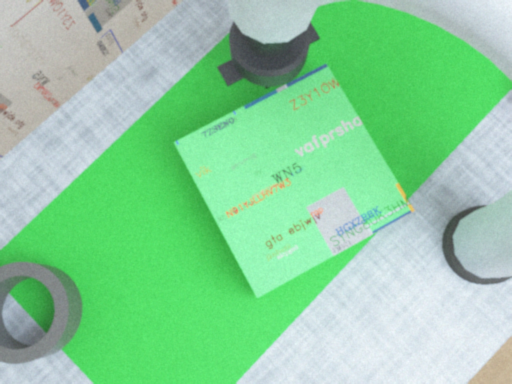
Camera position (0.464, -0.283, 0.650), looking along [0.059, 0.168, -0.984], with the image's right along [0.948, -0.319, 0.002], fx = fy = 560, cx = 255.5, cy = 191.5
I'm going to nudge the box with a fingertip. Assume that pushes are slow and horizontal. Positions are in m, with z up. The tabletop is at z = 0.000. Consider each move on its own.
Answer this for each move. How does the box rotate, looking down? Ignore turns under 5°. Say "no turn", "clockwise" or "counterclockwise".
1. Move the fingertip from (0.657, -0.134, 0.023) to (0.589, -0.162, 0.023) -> no turn
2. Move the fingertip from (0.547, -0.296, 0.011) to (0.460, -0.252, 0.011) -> clockwise
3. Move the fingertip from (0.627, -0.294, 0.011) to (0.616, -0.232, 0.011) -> counterclockwise
